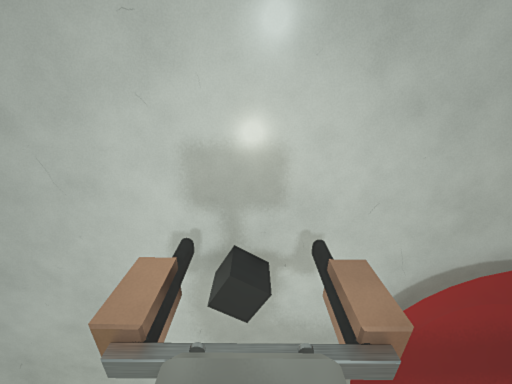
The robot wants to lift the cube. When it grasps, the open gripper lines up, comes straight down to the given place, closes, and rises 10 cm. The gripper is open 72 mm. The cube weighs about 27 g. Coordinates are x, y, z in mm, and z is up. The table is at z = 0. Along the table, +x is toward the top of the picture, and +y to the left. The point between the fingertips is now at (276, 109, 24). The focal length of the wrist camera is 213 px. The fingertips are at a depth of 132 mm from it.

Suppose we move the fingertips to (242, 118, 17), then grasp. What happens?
It's held firmly, and lifts cleanly.

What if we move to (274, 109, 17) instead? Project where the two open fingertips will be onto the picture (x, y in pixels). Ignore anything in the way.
(198, 242) and (308, 243)

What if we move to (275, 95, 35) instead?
(214, 259) and (339, 260)

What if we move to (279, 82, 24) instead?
(239, 242) and (356, 243)

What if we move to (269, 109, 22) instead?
(197, 252) and (309, 253)

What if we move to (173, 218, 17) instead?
(79, 342) and (166, 343)

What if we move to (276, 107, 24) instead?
(197, 245) and (313, 246)
